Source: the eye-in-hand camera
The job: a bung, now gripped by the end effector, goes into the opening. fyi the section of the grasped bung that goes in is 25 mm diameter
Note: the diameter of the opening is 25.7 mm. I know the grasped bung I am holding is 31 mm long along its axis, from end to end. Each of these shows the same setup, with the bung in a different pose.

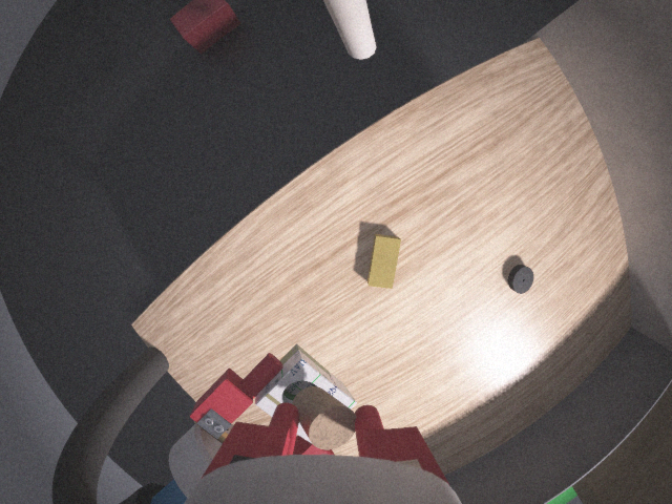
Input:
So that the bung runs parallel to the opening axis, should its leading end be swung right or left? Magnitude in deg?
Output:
12.4° right
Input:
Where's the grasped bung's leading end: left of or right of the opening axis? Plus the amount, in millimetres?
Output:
4.4 mm right
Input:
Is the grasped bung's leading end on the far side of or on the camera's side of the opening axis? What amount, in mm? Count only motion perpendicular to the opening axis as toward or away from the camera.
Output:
1.6 mm to the camera's side

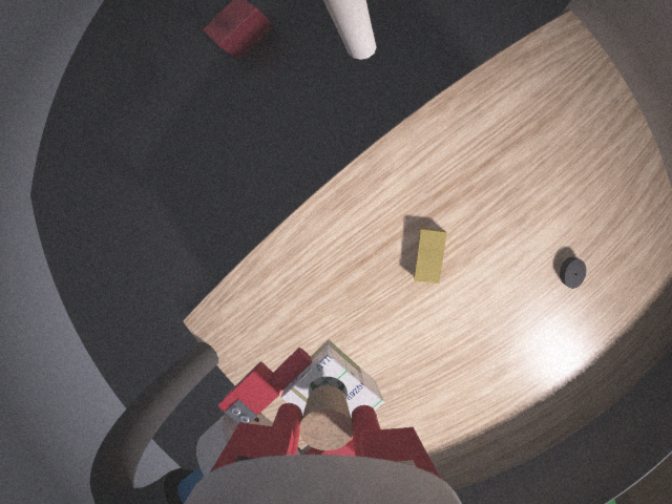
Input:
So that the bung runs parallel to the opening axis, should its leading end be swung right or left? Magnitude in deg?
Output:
0.0°
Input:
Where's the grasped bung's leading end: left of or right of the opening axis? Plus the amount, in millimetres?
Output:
0.0 mm
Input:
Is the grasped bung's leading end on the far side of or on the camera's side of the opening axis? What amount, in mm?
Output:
0.0 mm

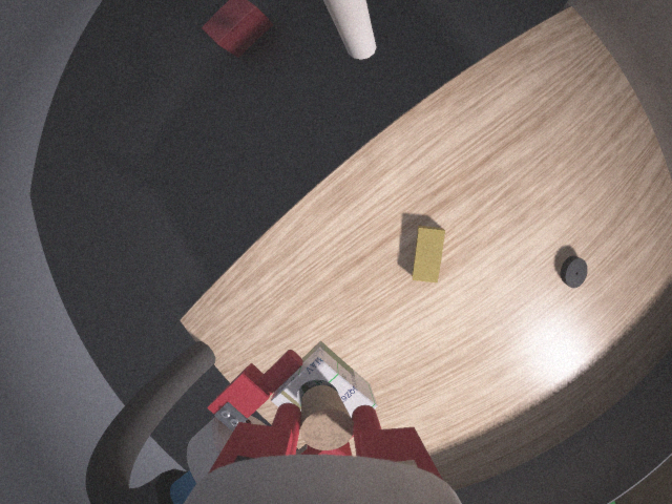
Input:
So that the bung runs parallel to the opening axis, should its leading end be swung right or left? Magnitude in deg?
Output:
8.0° right
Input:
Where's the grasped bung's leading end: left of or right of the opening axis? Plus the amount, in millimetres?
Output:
1.9 mm right
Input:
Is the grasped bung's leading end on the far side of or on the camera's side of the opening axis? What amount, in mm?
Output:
0.2 mm to the far side

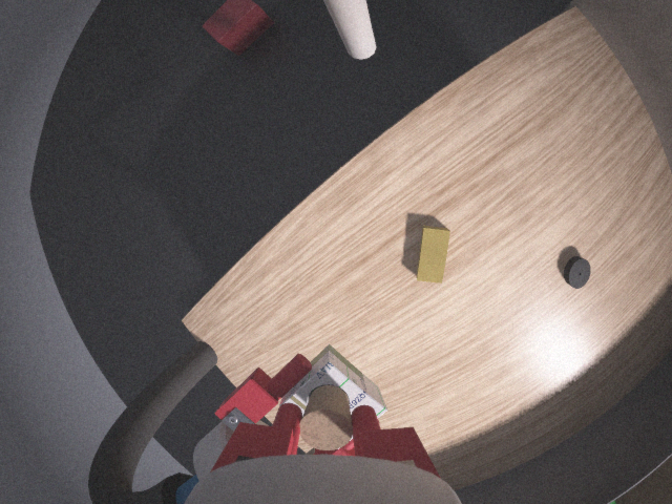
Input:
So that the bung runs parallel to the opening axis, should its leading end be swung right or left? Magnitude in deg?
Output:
2.9° left
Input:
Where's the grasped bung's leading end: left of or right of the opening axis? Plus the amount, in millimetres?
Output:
0.6 mm right
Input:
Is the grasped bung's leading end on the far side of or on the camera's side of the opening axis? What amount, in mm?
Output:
1.8 mm to the camera's side
